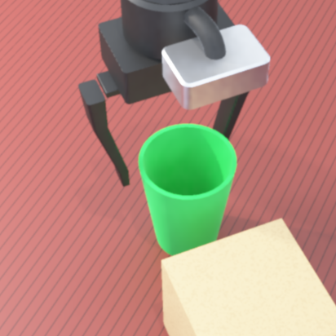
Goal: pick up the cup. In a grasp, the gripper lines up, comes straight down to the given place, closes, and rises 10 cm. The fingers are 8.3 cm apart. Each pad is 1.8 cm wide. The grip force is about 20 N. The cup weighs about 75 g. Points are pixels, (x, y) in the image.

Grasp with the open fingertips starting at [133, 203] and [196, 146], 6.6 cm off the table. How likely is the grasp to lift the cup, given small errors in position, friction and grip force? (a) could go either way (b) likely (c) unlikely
a
